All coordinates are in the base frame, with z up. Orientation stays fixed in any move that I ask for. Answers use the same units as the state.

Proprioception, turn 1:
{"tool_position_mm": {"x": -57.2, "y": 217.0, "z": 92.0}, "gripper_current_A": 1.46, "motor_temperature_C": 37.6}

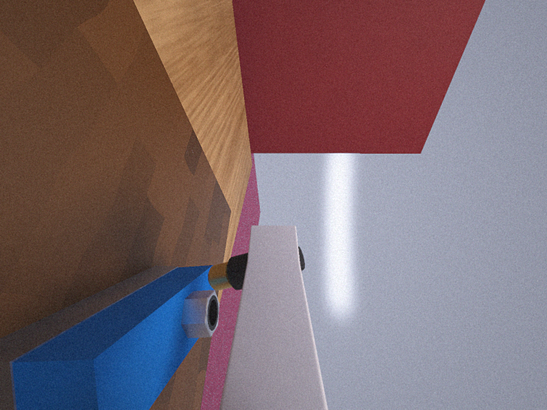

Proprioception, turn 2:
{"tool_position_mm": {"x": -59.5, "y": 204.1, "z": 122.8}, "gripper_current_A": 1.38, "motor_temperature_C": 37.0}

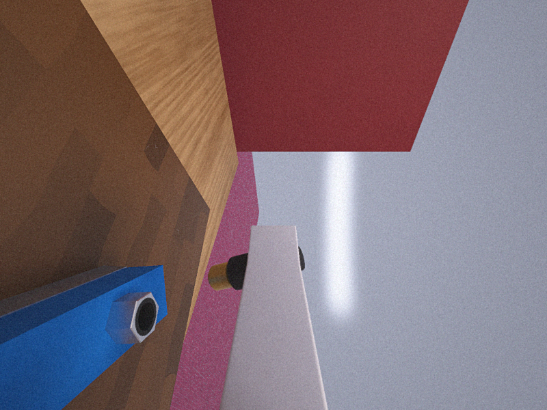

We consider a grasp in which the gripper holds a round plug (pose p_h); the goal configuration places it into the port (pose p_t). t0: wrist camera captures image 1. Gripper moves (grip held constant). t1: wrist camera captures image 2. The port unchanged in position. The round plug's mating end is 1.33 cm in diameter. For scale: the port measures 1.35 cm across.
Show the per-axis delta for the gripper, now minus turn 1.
{"x": -2.3, "y": -12.9, "z": 30.8}

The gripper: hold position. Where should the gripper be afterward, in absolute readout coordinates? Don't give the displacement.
{"x": -59.5, "y": 204.1, "z": 122.8}
